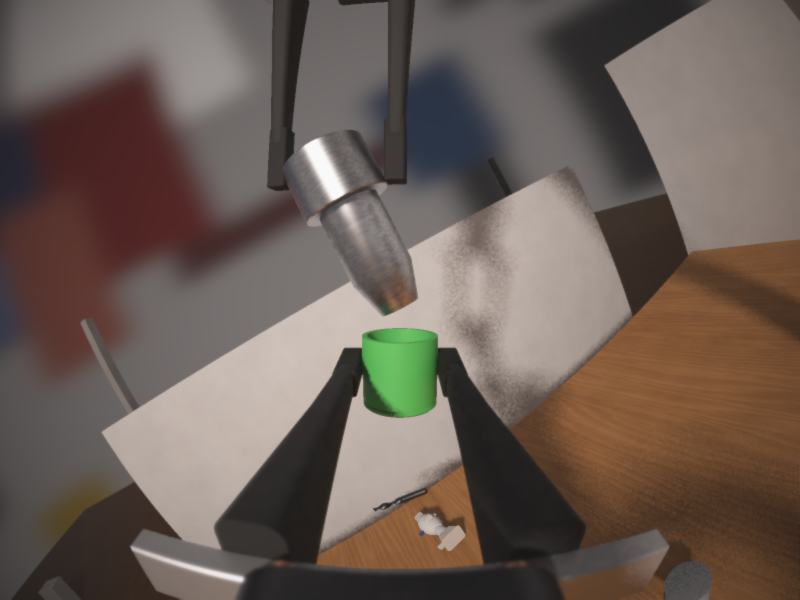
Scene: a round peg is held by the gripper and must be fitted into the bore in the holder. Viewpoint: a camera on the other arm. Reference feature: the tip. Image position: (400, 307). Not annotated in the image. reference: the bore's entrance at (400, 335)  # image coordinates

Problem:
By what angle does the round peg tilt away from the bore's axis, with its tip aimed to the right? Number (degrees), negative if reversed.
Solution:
+27
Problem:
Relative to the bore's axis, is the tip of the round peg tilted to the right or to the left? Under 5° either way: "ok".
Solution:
right
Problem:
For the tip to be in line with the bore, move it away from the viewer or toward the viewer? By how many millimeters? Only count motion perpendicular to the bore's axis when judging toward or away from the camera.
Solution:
5 mm toward
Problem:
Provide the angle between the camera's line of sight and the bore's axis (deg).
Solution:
78
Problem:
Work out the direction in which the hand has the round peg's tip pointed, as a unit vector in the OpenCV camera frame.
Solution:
[0.46, 0.89, 0.08]
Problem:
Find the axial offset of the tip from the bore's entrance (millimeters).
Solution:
11
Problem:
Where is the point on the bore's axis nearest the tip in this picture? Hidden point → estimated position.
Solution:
(400, 308)
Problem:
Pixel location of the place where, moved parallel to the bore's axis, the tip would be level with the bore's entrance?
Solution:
(400, 332)
